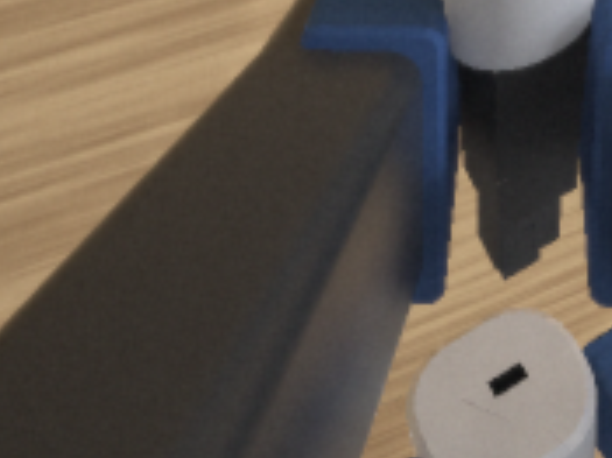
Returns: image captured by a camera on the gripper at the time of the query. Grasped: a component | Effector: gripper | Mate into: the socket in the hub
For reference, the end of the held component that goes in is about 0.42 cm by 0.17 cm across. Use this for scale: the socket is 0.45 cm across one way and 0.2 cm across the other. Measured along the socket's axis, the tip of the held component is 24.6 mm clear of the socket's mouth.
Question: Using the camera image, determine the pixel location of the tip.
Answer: (518, 263)

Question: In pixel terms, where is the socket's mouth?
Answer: (508, 379)

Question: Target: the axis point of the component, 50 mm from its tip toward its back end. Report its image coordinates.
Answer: (522, 31)

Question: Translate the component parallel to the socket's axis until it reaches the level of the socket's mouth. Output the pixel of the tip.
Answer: (524, 368)

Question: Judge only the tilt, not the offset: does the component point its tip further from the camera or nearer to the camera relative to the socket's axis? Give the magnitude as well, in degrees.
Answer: Further, 10°

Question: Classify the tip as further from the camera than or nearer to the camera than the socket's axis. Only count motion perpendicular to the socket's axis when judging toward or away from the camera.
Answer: Further

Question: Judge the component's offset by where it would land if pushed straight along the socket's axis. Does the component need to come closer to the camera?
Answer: Yes.

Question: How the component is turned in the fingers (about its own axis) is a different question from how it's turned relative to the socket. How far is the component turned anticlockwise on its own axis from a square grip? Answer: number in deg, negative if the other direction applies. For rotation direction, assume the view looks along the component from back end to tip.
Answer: 30

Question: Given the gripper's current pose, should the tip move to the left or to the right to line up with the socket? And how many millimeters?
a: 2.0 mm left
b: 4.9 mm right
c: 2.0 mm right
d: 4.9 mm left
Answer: a

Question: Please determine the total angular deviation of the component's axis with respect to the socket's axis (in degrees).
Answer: 10°
